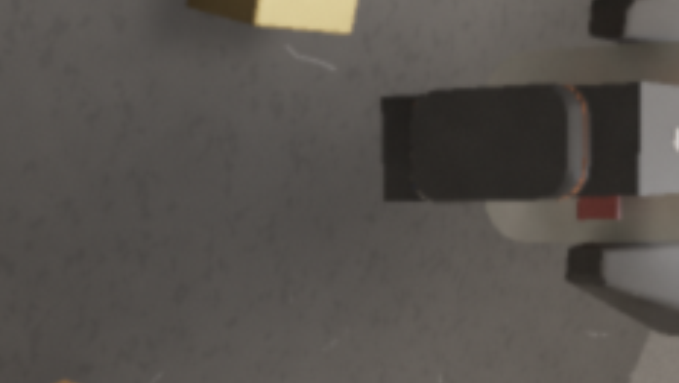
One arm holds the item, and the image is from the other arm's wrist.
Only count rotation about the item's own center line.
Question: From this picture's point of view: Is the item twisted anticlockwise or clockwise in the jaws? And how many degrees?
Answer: Anticlockwise, 5°
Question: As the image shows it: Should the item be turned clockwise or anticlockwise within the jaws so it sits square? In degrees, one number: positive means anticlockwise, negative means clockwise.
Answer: -5
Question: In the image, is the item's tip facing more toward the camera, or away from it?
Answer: Toward
